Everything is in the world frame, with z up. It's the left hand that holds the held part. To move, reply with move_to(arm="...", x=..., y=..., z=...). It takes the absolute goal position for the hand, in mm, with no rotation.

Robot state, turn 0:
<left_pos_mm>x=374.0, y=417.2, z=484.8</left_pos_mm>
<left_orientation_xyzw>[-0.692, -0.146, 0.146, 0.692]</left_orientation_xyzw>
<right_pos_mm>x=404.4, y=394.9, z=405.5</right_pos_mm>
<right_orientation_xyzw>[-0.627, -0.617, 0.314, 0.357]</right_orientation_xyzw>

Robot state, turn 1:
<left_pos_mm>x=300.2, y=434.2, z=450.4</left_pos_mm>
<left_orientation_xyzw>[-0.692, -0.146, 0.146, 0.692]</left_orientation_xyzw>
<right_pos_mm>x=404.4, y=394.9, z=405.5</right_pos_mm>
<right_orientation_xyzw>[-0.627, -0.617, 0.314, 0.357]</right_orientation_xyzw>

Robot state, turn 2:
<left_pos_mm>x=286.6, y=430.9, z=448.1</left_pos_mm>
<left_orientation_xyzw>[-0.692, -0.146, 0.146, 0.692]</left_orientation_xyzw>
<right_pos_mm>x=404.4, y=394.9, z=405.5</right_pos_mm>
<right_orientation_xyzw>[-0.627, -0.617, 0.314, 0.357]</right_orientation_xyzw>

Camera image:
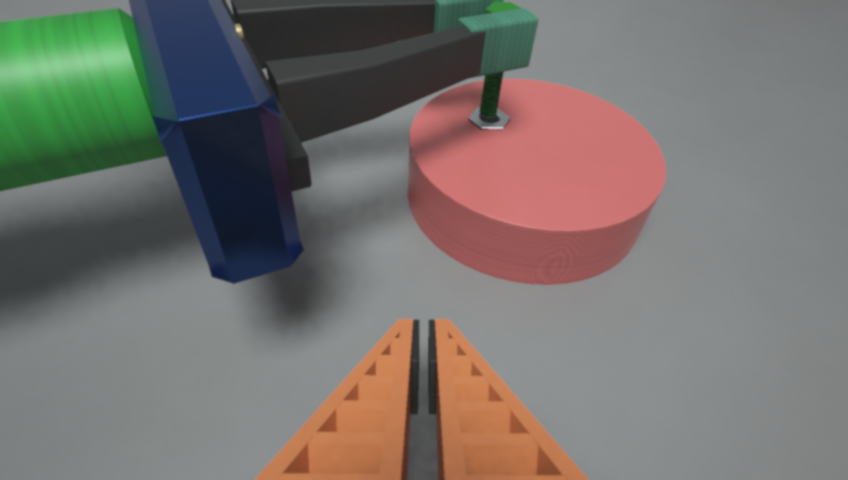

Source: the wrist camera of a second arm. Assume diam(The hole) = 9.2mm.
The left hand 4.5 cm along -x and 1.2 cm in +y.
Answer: move_to(arm="left", x=241.6, y=442.9, z=448.1)
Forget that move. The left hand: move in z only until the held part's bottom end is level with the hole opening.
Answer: move_to(arm="left", x=286.6, y=430.9, z=444.3)
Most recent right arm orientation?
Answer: [-0.627, -0.617, 0.314, 0.357]
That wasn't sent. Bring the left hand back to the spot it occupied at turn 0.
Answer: move_to(arm="left", x=374.0, y=417.2, z=484.8)
